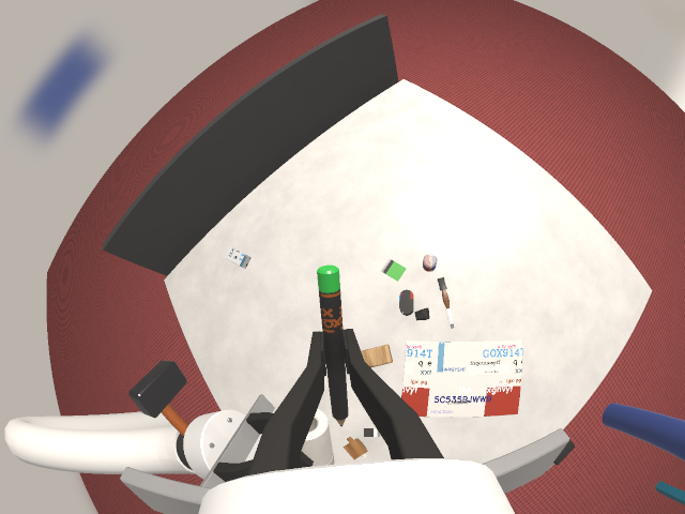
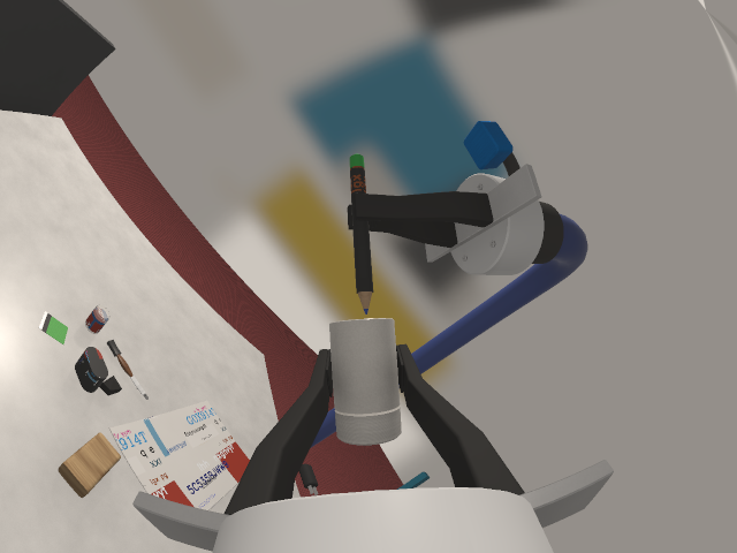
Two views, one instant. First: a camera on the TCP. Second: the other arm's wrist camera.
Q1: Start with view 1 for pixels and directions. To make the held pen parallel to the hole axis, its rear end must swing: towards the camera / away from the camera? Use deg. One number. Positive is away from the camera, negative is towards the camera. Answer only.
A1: 0
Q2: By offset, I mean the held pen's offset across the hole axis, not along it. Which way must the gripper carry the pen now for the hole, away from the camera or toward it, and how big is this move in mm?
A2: Away from the camera, 12 mm.
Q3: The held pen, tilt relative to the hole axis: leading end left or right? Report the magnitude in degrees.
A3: 0°
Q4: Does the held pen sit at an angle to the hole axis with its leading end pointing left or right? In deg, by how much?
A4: 0°
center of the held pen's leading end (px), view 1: (341, 426)
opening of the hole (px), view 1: (305, 422)
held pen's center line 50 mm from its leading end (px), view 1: (336, 369)
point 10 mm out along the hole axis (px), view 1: (303, 413)
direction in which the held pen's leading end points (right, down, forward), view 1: [0.05, 0.96, 0.28]
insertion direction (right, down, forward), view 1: [0.05, 0.96, 0.28]
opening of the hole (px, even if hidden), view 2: (361, 321)
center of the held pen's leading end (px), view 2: (366, 314)
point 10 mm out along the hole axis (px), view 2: (360, 301)
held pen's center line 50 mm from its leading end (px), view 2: (361, 232)
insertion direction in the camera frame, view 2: [0.07, 0.97, -0.23]
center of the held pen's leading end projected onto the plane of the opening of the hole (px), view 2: (367, 324)
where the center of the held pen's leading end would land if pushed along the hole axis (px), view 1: (342, 431)
